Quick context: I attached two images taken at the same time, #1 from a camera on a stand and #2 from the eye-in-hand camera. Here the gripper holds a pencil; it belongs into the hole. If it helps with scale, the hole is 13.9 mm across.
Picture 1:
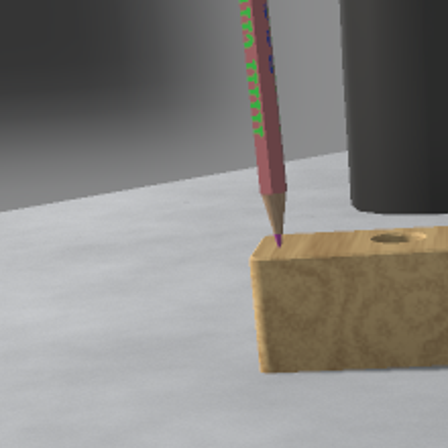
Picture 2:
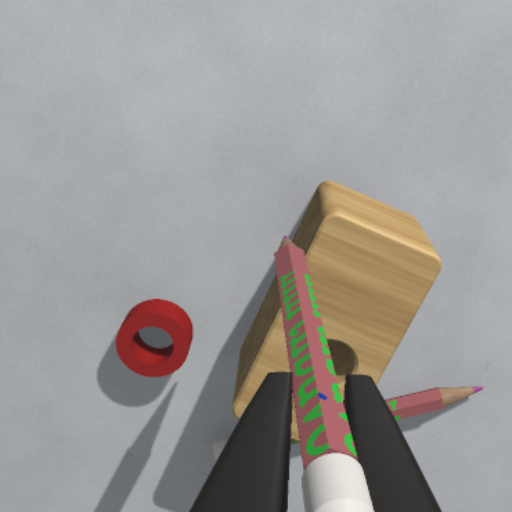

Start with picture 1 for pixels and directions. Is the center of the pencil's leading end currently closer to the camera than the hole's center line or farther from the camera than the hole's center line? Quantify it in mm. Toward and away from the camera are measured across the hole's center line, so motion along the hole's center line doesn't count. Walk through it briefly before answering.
Picture 1: leading end at [279, 247], hole at [398, 237]
Picture 2: leading end at [285, 237], hole at [329, 364]
Let g be the gap along the axis, d the offset away from picture 1's camera, and s the offset to the right in picture 1
s ≈ -32.0 mm
In picture 1 it looks -0.8 mm out along the axis: 0.98 g + 0.18 d + 0.01 s = -0.8
In picture 2 it looks -7.2 mm across the axis (right is positive): 0.9 d - 0.43 s = -7.2
Solving: g = 3.8 mm, d = -23.3 mm
So: 23.3 mm closer

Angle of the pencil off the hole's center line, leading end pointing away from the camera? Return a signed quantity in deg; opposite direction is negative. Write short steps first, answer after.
If it were straight, the pencil would be seen about 79° from end-on
It's seen about 83° from end-on
Its tail end leans 83 - 79 = 4° farther from the camera, so its leading end points closer to the camera
So: -4

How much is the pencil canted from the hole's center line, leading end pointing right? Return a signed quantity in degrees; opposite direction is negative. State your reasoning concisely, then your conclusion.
Leading end at [279, 247]
50 mm back along its center line: [258, 46]
If it were straight, that would be at [261, 46]
The difference has a component of 4.2 px left
At about 4.03 px/mm, that's 4.2 / 4.03 = 1.0 mm
Its tail end leans asin(1.0 / 50) = 1° that way, so its leading end points right
So: 1

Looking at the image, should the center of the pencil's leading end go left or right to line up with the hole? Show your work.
Leading end at [279, 247], hole at [398, 237]
Gap along the axis ≈ 3.9 mm
Pushed straight in, it lands at [281, 262]
Its miss has a component of 119.2 px left
Scale that way ≈ 3.72 px/mm
Offset = 119.2 / 3.72 = 32.0 mm
So: Right
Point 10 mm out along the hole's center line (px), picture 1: [396, 201]
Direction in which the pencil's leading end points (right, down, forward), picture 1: [0.08, 0.96, 0.28]
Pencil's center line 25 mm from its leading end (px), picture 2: [293, 279]
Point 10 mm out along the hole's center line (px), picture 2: [331, 385]
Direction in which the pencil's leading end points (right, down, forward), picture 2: [-0.10, -0.30, 0.95]
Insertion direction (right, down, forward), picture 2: [-0.02, -0.30, 0.95]
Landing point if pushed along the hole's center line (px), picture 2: [285, 232]

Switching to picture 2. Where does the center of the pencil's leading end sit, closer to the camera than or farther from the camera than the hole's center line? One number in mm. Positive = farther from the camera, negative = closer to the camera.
-38.7

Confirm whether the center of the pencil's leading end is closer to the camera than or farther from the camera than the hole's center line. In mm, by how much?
38.7 mm closer
